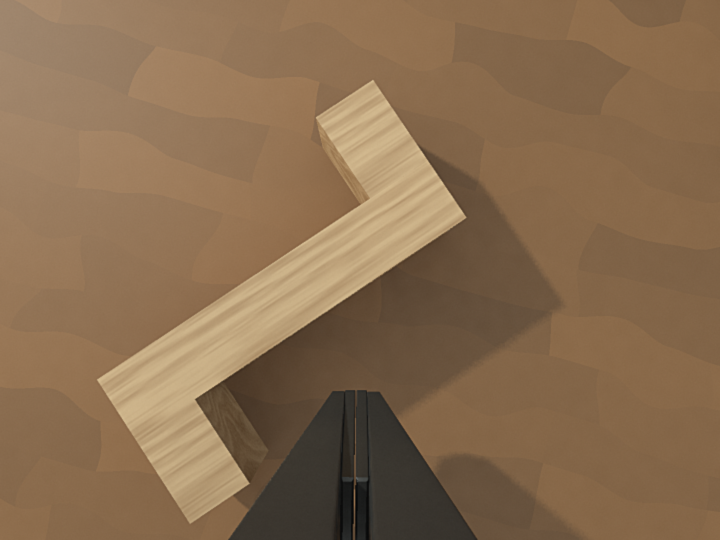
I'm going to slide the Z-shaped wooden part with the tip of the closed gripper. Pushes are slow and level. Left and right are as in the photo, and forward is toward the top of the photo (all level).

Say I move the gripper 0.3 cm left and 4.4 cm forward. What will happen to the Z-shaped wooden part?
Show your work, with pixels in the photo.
The push goes from (355, 416) to (342, 231).
In the photo, it goes mostly up.
The center of mass is at (290, 297). Projected to the push's height, it's at (285, 297).
The push's line passes right of the center of mass.
Pushing up, right of the center of mass, turns it counterclockwise.
Answer: It slides, and turns counterclockwise by about 20° (seen from above).

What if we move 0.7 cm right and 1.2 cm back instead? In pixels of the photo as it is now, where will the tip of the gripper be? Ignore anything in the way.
(384, 469)

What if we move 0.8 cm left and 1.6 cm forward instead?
(322, 349)

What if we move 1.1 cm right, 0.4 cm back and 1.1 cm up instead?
(407, 445)

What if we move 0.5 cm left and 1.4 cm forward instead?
(334, 357)
